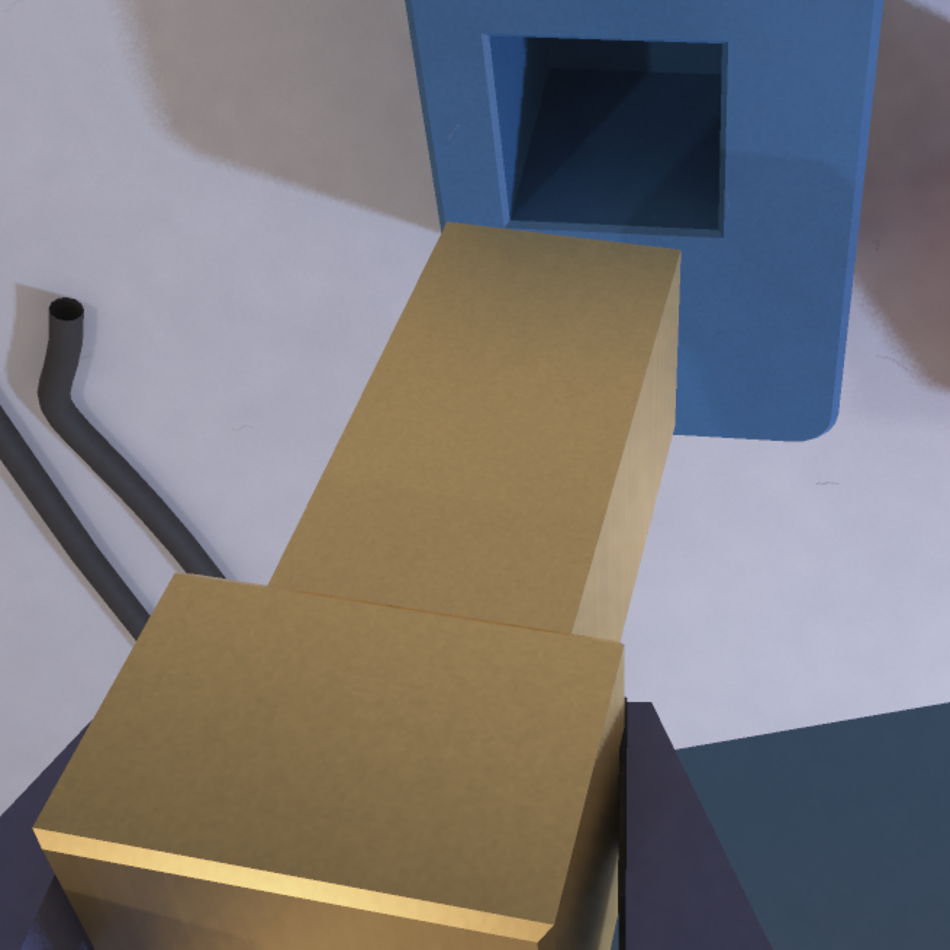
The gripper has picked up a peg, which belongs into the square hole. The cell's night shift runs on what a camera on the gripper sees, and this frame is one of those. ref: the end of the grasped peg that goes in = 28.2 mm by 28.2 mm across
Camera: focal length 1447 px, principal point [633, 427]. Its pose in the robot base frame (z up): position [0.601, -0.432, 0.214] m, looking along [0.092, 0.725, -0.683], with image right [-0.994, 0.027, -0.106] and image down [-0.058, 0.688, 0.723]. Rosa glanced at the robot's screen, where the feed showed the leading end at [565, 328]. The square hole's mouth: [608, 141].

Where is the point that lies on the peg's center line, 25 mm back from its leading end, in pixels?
[515, 468]

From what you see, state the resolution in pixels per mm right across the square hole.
7.1

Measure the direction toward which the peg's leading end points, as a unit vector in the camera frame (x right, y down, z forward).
[0.19, -0.68, 0.71]

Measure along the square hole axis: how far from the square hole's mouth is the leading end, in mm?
39 mm

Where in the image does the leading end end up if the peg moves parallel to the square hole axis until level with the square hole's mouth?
[603, 144]

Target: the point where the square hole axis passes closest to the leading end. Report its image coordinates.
[571, 324]

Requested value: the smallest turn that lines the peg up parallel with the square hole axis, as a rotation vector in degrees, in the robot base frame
[-3, -5, 0]

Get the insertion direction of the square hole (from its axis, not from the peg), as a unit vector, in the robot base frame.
[0.00, 0.00, -1.00]

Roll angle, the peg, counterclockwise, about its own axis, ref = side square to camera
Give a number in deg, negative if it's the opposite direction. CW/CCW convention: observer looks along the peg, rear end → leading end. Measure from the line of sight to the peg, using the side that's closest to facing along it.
+17

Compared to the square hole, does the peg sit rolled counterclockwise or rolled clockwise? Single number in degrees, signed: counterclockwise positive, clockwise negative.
-1

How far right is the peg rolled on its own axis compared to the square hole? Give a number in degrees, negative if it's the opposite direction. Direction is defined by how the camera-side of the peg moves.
+1

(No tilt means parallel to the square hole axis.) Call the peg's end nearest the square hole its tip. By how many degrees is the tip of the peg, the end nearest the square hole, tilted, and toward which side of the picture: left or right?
5° to the right

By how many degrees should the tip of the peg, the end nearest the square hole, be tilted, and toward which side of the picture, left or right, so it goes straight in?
5° to the left

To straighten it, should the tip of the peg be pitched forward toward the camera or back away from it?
The tip should be pitched forward toward the camera.

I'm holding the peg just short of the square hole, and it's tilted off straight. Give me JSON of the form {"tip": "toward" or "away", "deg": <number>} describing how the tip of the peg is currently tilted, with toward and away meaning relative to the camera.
{"tip": "away", "deg": 2}

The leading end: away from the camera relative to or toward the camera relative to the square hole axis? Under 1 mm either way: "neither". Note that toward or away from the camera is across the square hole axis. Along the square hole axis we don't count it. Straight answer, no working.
neither

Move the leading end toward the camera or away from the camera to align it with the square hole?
toward

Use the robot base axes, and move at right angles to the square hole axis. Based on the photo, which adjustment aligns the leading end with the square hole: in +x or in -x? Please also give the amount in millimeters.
1 mm -x
